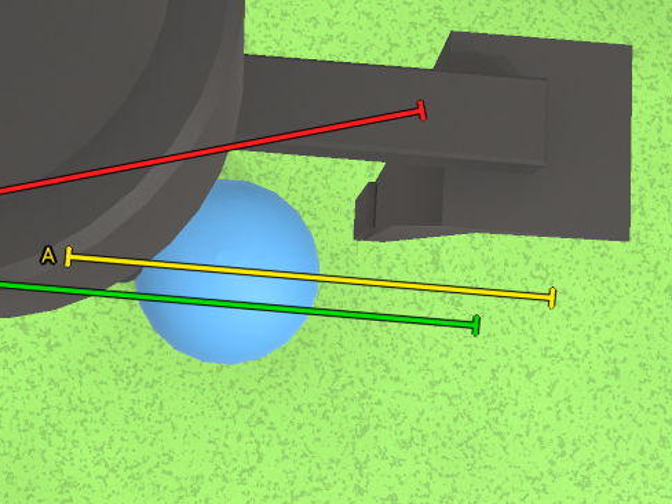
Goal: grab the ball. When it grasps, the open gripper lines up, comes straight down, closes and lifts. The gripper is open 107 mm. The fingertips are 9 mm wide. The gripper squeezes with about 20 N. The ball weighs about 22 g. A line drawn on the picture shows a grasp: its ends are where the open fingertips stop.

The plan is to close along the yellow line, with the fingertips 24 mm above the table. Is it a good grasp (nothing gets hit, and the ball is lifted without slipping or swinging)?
Yes.
